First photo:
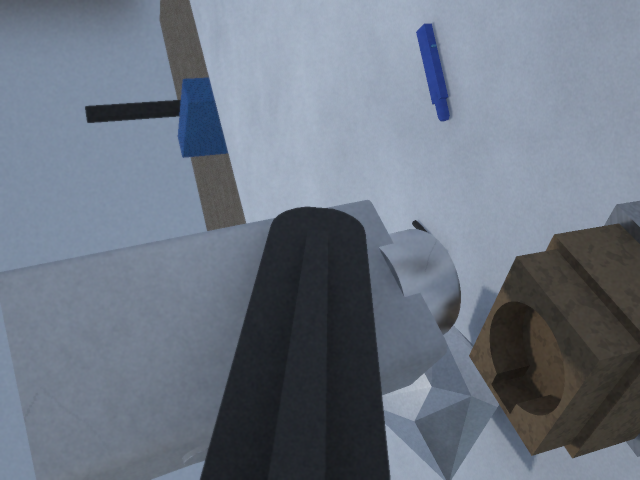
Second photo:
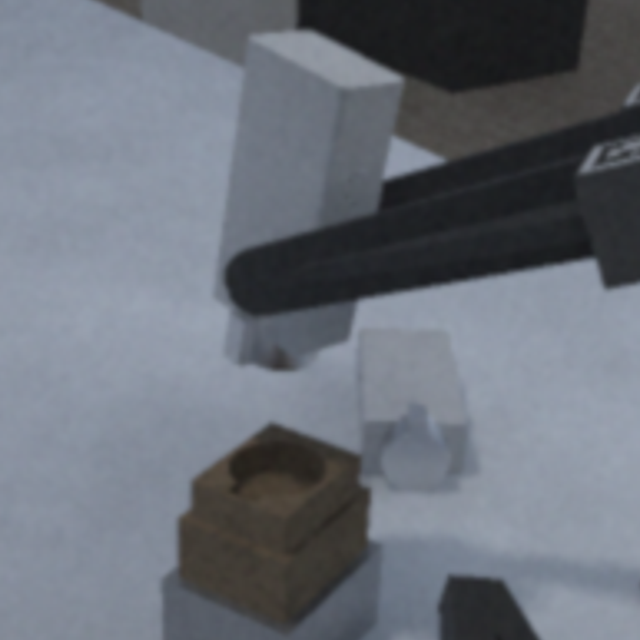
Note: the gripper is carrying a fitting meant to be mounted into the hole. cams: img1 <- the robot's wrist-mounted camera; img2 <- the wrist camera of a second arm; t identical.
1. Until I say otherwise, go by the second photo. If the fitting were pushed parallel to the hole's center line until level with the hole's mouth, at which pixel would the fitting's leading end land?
(273, 425)
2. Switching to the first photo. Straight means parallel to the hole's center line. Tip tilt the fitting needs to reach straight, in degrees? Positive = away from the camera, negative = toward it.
-6°
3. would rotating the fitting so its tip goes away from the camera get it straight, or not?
no
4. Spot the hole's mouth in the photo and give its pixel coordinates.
(524, 357)
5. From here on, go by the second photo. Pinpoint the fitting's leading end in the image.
(274, 349)
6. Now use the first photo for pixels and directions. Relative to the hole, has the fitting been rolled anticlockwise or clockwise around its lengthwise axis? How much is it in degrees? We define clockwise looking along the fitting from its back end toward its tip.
Clockwise, 16°
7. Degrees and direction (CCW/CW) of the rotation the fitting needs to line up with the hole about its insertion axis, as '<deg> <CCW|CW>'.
16 CCW
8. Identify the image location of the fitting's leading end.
(426, 281)
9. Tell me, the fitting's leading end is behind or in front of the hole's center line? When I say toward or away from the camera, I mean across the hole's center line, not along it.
In front
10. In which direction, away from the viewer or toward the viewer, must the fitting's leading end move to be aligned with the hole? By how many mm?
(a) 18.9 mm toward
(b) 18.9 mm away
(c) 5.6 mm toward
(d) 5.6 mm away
d
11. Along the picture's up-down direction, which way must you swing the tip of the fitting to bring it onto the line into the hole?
Downward
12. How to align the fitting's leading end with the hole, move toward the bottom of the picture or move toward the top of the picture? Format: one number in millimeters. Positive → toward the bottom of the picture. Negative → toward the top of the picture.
+16.8
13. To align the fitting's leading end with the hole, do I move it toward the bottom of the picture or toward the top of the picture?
Down
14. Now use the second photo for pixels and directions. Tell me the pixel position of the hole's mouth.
(277, 467)
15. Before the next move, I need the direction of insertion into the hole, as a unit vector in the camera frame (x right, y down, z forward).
[-0.04, 0.85, 0.52]
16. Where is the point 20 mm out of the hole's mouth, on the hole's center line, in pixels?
(279, 386)
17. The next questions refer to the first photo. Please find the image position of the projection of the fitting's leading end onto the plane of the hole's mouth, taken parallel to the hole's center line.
(517, 264)
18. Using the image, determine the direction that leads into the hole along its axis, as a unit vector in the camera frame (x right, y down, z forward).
[0.93, -0.14, 0.33]
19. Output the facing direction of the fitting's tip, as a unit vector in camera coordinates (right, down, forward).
[0.88, -0.19, 0.44]
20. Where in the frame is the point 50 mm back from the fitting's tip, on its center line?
(137, 362)
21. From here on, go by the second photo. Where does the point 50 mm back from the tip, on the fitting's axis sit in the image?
(312, 131)
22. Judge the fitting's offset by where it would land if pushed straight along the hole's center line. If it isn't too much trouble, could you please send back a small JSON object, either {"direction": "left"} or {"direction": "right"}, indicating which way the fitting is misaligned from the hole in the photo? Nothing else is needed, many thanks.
{"direction": "left"}
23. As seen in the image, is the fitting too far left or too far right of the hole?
Too far left
